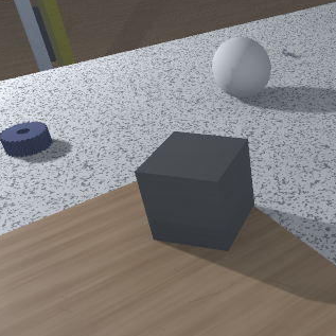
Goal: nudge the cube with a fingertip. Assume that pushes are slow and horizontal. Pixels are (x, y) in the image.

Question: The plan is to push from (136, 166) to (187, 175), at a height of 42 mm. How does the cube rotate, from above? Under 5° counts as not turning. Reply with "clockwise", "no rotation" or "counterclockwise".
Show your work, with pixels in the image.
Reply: In the image, it goes mostly right.
The center of mass is at (200, 189). Projected to the push's height, it's at (198, 177).
The push's line passes through the center of mass.
Pushing right, through the center of mass, slides it with almost no turn.
Answer: no rotation
